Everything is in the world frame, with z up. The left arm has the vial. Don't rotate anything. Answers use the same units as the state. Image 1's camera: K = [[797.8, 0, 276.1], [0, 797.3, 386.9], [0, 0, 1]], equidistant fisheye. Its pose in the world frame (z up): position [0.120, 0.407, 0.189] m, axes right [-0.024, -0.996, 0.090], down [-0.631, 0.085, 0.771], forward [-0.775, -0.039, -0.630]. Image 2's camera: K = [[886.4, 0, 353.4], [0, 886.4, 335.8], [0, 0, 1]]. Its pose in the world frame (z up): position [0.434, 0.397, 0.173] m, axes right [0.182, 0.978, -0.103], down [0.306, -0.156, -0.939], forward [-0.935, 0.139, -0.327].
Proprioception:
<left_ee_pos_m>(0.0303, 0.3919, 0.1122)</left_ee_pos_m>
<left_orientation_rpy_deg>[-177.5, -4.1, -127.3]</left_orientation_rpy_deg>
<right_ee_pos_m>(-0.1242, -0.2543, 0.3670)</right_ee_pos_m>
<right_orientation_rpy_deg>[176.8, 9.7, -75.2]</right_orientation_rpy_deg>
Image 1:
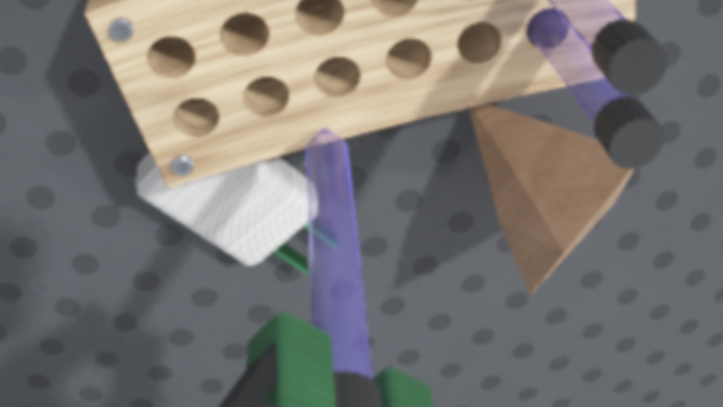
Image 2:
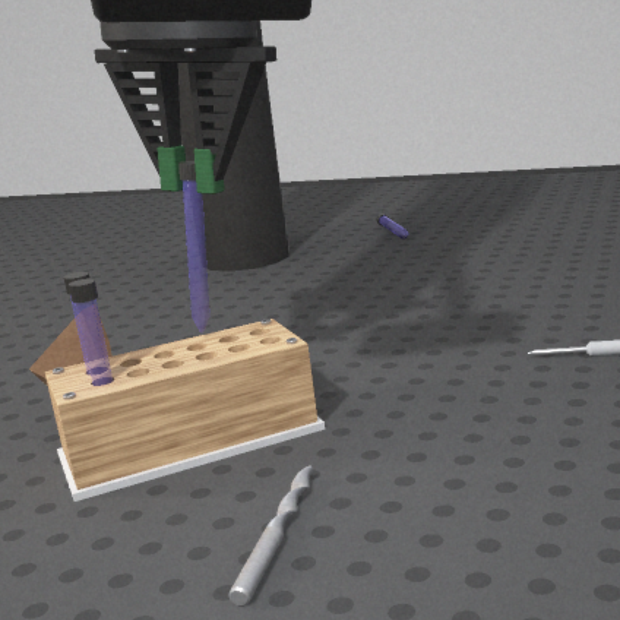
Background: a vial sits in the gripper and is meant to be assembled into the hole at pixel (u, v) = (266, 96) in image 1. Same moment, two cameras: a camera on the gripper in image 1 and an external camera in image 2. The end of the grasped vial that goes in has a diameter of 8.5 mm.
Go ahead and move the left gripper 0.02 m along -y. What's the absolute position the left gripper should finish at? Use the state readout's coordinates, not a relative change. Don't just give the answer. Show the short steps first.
Now at (0.0303, 0.3919, 0.1122)
Move by (0.0000, -0.0200, 0.0000)
x: 0.0303 + 0.0000 = 0.0303
y: 0.3919 - 0.0200 = 0.3719
z: 0.1122 + 0.0000 = 0.1122
Final answer: (0.0303, 0.3719, 0.1122)
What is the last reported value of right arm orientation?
[176.8, 9.7, -75.2]
